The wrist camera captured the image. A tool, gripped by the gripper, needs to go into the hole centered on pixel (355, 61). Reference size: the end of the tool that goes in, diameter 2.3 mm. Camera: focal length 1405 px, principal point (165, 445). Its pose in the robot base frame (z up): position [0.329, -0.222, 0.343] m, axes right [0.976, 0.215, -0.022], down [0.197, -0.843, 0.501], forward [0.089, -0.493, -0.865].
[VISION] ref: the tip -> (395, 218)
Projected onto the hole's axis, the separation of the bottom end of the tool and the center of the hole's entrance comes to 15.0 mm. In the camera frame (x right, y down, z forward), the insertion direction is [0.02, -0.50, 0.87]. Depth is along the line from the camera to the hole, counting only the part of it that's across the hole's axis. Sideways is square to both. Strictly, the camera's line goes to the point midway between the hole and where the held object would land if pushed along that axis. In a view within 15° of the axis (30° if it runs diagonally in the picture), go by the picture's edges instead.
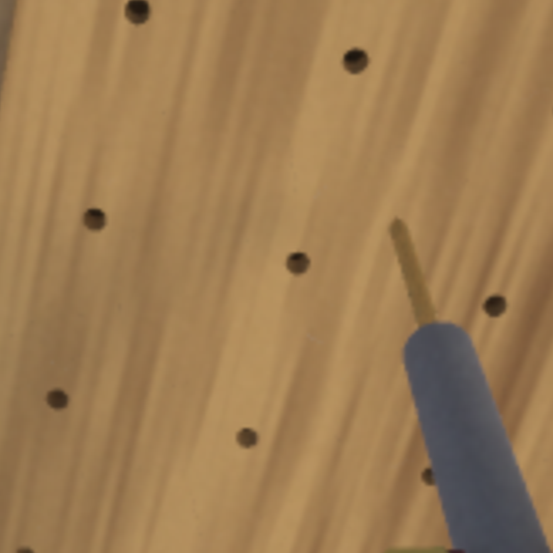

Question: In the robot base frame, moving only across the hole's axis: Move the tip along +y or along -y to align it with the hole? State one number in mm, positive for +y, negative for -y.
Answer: 14.3

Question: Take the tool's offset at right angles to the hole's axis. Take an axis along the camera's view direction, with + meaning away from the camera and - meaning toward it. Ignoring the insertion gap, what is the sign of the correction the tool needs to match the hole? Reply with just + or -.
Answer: -

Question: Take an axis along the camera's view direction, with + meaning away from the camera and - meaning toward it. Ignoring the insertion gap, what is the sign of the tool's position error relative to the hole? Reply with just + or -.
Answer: +

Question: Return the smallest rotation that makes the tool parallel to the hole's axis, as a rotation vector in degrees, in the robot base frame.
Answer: [1, 1, 0]

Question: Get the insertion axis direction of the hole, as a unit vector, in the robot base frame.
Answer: [0.00, 0.00, -1.00]

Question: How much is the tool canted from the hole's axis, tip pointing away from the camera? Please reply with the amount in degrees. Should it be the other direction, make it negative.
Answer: 1

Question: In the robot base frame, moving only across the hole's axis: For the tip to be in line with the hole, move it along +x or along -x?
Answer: -x
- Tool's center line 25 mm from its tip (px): (420, 298)
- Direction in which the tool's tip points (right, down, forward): [0.03, -0.49, 0.87]
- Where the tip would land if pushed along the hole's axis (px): (381, 178)
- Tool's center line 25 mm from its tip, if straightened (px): (422, 301)
